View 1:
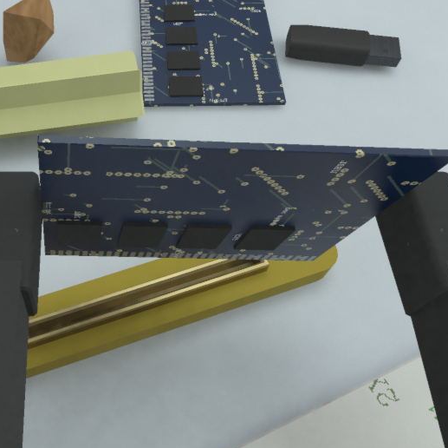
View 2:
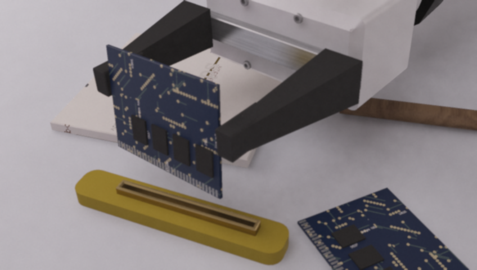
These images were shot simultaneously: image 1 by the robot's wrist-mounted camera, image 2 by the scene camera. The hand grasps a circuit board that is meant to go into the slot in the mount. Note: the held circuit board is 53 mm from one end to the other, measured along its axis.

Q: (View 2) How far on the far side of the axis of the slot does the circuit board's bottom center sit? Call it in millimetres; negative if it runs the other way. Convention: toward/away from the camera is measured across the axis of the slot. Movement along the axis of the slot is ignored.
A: 4
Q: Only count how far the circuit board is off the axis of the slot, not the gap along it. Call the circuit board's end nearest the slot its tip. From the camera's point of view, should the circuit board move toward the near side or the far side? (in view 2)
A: Toward the near side.
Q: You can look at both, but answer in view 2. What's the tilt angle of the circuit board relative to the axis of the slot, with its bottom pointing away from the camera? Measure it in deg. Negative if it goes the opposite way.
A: -9
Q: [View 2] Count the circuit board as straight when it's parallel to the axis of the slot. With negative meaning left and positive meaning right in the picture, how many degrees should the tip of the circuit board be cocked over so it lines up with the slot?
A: 2°
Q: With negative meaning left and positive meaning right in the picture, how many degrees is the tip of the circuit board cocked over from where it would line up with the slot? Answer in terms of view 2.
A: -2°
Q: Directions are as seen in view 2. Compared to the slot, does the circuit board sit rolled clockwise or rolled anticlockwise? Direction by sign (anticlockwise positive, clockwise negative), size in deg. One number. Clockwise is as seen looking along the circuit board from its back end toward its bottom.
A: -18
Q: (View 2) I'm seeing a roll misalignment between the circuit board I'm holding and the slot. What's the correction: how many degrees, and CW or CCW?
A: 18° CCW
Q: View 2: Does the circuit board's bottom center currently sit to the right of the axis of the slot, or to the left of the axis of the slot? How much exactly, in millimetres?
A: 7 mm left
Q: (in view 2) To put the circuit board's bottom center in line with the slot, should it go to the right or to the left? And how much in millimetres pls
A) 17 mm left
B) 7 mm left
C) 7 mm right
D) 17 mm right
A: C
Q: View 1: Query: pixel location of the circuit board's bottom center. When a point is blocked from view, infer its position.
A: (180, 255)
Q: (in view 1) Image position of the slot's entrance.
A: (146, 293)
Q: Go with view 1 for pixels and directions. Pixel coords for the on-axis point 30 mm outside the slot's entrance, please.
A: (153, 243)
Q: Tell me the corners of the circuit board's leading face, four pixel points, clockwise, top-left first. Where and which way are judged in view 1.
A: (50, 249), (306, 255), (307, 261), (50, 255)
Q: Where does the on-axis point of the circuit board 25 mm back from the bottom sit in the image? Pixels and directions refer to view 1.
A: (206, 216)
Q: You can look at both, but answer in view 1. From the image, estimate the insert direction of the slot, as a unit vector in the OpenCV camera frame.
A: [0.04, 0.49, 0.87]
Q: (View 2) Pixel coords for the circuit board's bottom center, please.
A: (166, 170)
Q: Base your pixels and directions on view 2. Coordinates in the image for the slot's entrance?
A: (185, 203)
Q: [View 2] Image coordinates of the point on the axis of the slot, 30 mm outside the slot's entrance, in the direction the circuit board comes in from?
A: (180, 155)
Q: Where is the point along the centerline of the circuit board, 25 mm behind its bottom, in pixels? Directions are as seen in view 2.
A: (162, 122)
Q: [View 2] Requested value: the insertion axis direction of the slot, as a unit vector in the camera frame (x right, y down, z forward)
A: [0.02, 0.79, 0.61]
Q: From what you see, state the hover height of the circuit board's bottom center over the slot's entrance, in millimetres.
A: 18
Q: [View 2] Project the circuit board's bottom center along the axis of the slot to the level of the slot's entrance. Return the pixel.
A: (170, 198)
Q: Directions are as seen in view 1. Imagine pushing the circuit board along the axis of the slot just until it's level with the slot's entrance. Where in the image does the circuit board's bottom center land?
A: (173, 284)
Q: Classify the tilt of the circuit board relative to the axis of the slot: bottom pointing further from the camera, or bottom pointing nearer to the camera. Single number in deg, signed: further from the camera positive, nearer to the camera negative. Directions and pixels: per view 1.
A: 6
